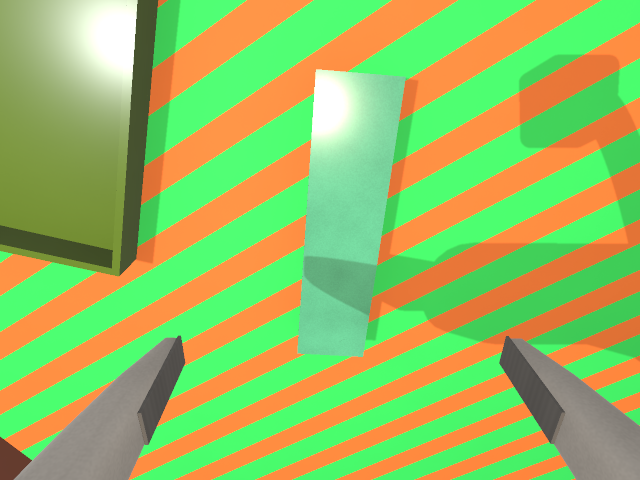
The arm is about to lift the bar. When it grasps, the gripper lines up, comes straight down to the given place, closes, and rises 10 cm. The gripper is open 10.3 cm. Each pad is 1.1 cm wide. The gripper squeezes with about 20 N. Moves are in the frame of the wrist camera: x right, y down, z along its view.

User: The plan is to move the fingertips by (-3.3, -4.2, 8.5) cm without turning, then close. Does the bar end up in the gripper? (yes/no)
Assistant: no

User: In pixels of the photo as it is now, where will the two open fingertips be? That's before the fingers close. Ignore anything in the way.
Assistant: (179, 227) and (368, 228)

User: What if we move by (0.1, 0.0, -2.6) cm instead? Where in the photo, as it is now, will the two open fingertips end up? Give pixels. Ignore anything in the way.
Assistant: (152, 378) and (555, 378)

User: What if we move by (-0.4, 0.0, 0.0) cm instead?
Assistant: (171, 349) and (490, 349)

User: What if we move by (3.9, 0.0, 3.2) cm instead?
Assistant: (307, 326) and (560, 327)

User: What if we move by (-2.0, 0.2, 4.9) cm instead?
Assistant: (178, 321) and (406, 321)

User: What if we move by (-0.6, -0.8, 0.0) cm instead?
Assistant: (164, 323) and (483, 324)

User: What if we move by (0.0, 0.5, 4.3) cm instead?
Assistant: (219, 331) and (454, 332)

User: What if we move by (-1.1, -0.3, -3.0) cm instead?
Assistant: (93, 373) and (518, 374)
